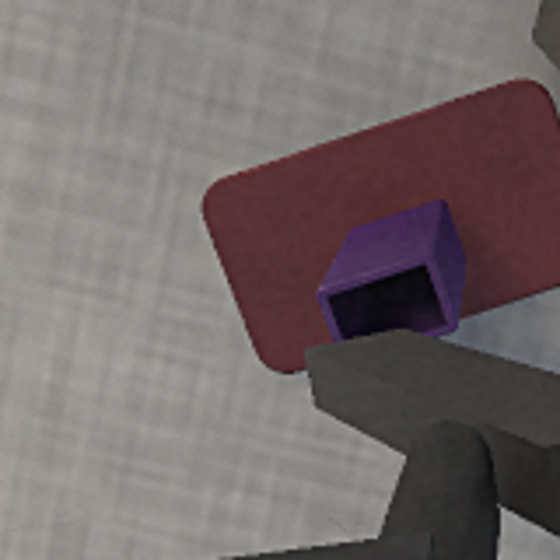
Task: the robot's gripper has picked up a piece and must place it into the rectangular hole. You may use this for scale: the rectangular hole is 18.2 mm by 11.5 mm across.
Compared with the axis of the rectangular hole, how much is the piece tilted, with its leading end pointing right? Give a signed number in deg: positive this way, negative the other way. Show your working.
Leading end at [358, 367]
50 mm back along its center line: [460, 408]
If it were straight, that would be at [324, 465]
The difference has a component of 135.6 px right
At about 7.89 px/mm, that's 135.6 / 7.89 = 17.2 mm
Its rear end leans asin(17.2 / 50) = 20° that way, so its leading end points left
Answer: -20

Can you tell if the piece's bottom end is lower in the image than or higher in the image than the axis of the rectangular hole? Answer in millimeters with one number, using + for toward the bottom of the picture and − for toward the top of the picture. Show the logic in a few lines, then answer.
Leading end at [358, 367], rectangular hole at [387, 310]
Gap along the axis ≈ 30.1 mm
Pushed straight in, it lands at [373, 324]
Its miss has a component of 13.7 px toward the bottom of the picture
Scale that way ≈ 5.68 px/mm
Offset = 13.7 / 5.68 = 2.4 mm
Answer: 2.4

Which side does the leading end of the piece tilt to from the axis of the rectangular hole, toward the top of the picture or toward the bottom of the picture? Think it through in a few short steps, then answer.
Leading end at [358, 367]
50 mm back along its center line: [460, 408]
If it were straight, that would be at [324, 465]
The difference has a component of 48.2 px toward the top of the picture
At about 7.55 px/mm, that's 48.2 / 7.55 = 6.4 mm
Its rear end leans asin(6.4 / 50) = 7° that way, so its leading end points toward the bottom of the picture
Answer: Down

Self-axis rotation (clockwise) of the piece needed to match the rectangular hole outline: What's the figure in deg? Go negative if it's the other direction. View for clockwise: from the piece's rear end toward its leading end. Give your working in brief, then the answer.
Across its leading end, its midline runs from [353, 338] to [363, 396]
Matched to the rectangular hole, that would run from [348, 340] to [368, 394]
So it's rolled about 10° clockwise
Answer: -10

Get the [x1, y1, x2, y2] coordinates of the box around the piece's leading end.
[303, 328, 412, 407]

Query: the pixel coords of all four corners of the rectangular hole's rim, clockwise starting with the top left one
[325, 296], [426, 263], [448, 325], [348, 357]

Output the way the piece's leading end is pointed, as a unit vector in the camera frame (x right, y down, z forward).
[-0.36, -0.15, 0.92]
